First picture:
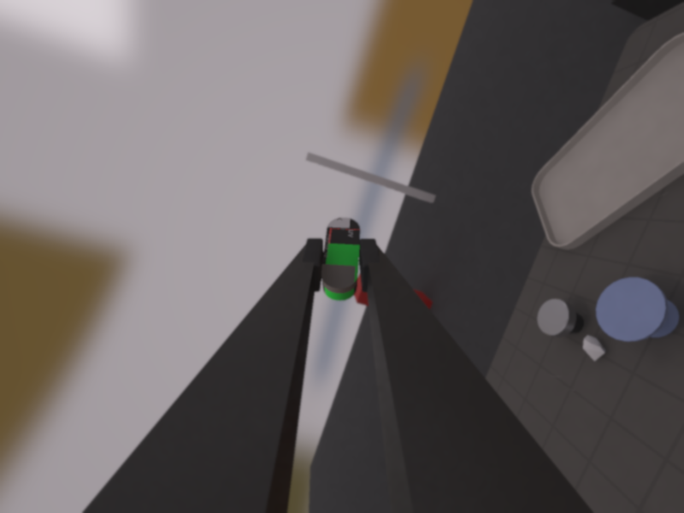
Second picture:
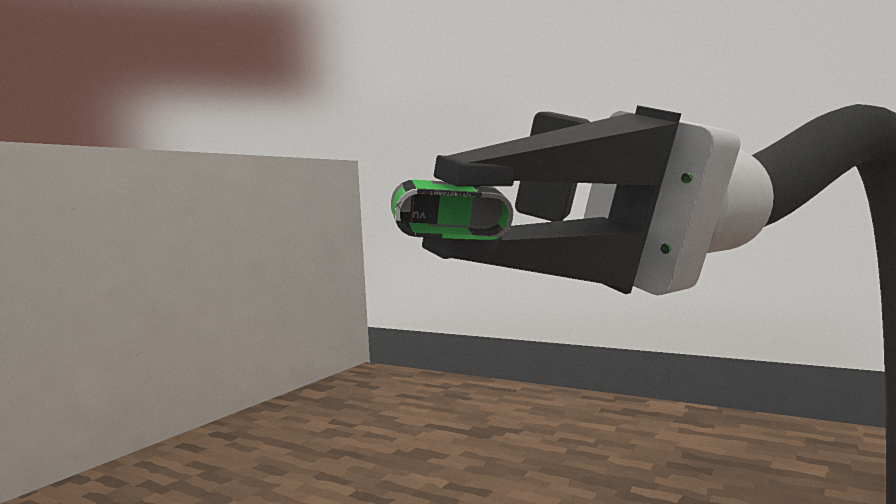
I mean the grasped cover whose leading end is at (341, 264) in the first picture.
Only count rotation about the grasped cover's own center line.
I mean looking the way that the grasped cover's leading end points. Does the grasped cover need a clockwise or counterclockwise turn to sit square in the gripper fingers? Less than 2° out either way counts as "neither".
counterclockwise
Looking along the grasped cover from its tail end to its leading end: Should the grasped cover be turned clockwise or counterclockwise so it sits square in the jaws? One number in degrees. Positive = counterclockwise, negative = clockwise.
4.0
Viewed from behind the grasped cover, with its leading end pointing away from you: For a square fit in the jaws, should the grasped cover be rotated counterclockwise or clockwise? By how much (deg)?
counterclockwise, 4.0°
